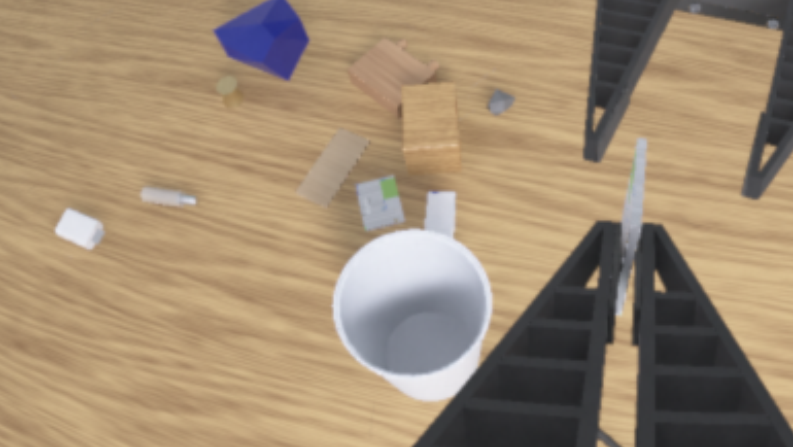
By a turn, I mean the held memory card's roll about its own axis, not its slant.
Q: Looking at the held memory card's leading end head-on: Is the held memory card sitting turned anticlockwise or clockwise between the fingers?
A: Anticlockwise

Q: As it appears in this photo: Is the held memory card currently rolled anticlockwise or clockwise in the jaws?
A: Clockwise

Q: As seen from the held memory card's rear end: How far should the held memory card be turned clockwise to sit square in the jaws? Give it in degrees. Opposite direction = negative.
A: -7
